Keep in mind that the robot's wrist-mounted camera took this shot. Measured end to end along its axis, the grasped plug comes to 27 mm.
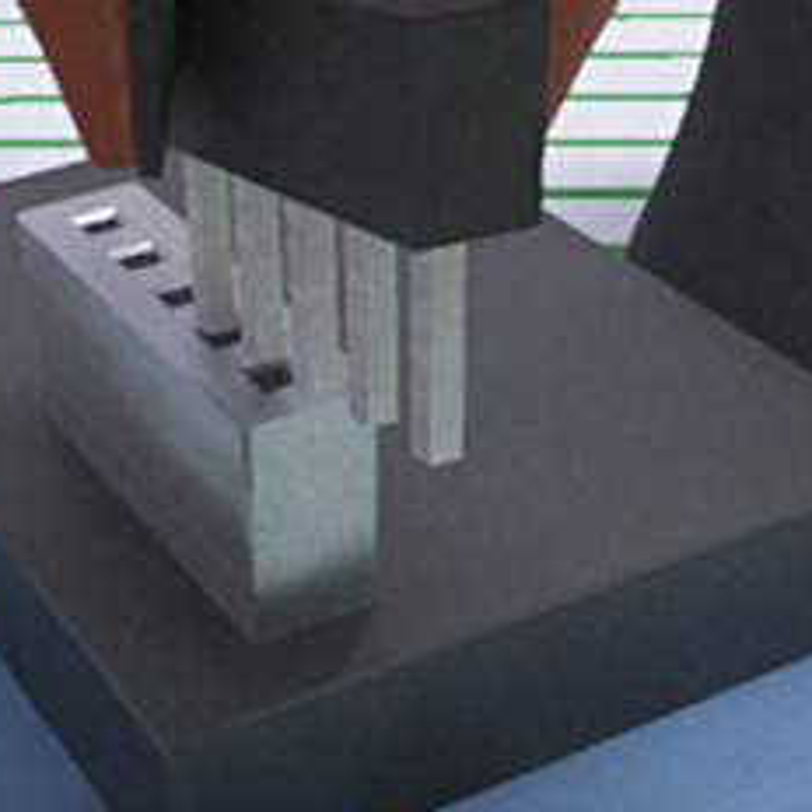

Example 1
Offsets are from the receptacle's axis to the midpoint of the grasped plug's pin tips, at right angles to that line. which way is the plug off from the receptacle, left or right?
right

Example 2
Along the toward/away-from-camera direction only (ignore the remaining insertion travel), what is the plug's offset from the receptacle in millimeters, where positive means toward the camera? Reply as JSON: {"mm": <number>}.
{"mm": 21.4}

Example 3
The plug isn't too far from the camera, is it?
No, it isn't.

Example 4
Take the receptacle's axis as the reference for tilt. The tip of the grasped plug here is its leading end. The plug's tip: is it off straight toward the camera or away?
Toward, by 9.3°.

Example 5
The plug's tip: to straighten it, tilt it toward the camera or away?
Away, by 9.3°.
